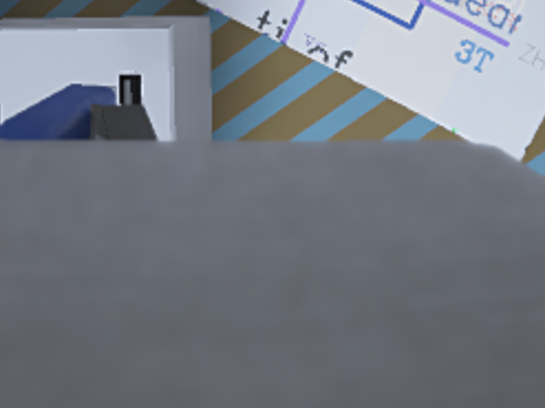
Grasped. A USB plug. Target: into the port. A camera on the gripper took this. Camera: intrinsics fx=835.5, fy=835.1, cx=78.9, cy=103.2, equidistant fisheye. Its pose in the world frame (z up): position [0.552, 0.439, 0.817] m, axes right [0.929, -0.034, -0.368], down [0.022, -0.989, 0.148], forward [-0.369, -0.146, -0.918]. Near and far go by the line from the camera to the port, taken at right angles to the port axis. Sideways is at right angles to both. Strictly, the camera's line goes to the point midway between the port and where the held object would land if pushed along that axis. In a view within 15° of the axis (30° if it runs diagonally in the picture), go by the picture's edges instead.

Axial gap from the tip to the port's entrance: 16.8 mm
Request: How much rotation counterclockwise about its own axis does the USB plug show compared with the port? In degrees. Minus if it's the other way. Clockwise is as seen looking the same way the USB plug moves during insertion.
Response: -4
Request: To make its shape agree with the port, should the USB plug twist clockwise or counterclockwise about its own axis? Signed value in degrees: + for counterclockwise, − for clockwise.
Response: 4
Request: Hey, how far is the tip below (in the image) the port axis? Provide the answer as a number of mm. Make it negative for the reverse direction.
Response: 0.2
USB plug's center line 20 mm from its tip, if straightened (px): (67, 133)
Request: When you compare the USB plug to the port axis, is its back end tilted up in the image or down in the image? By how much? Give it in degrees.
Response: Down, 4°
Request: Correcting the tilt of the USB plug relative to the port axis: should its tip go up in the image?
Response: No
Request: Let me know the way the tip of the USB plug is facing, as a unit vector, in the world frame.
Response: [-0.09, 0.03, -1.00]
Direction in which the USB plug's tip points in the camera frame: [0.28, -0.18, 0.94]
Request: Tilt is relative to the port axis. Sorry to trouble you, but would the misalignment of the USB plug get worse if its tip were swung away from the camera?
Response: Yes
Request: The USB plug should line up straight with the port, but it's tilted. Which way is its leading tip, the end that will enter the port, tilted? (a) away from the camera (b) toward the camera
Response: a
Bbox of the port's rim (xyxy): [118, 73, 142, 131]
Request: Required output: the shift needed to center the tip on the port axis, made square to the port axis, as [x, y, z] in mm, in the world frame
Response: [-0.2, 0.1, 0.0]
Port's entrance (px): (130, 102)
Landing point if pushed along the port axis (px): (131, 102)
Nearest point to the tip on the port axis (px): (104, 114)
